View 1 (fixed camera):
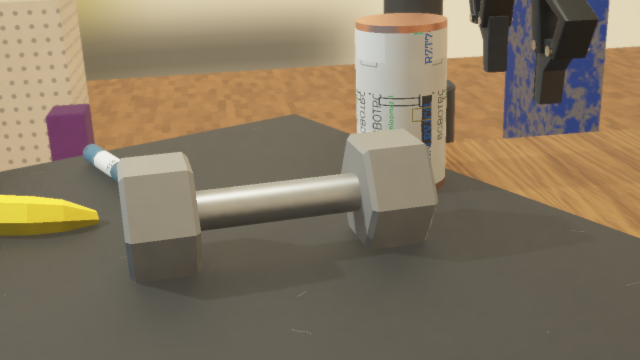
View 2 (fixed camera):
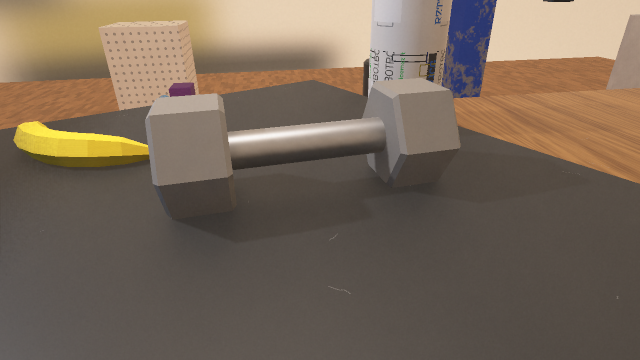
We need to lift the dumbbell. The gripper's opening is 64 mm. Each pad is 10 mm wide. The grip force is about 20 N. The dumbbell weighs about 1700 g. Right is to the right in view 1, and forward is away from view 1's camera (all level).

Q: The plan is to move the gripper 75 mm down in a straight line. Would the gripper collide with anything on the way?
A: No.
